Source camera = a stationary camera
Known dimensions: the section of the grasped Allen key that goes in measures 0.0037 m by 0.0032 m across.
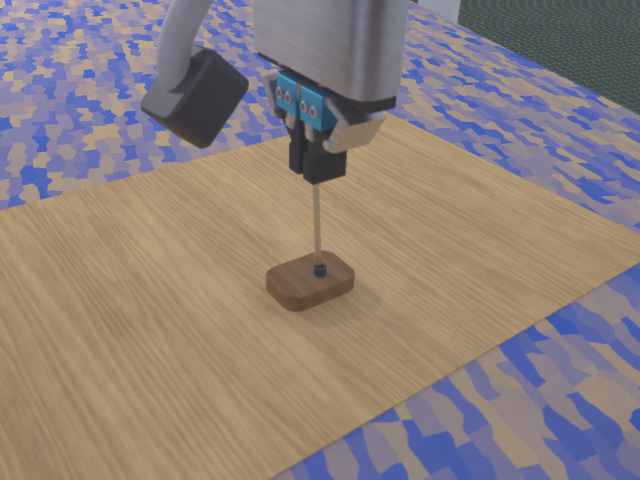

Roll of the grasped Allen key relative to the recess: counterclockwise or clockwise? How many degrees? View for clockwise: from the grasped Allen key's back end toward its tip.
Hard to tell from this view: probably between 59.0° clockwise and 4.0° counterclockwise. A closer look or another angle would help.

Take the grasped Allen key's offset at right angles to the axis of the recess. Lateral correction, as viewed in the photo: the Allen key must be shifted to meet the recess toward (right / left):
Right

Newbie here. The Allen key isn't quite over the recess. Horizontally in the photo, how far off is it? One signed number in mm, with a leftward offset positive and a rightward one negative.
+1 mm

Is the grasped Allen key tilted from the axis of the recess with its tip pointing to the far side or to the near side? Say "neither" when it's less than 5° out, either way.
neither

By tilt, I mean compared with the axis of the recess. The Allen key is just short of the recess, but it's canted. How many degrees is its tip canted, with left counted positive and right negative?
-3.7°

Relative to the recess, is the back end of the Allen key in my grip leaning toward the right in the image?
No

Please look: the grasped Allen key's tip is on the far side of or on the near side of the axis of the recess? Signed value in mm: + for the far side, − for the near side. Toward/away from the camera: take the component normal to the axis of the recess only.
-1

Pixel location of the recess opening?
[320, 266]

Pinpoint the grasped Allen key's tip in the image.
[318, 264]

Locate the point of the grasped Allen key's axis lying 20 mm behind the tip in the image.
[317, 235]

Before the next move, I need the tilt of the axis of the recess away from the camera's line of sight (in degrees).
54.8

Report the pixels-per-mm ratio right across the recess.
1.7

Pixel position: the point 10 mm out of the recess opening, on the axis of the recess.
[321, 251]

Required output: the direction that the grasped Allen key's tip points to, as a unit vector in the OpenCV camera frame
[0.03, 0.83, 0.56]

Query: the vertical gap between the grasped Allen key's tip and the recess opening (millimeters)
2

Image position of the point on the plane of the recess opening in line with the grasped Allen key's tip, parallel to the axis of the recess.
[318, 267]

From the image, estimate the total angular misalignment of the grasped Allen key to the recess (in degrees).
4.0

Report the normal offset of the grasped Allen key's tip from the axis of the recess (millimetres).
2
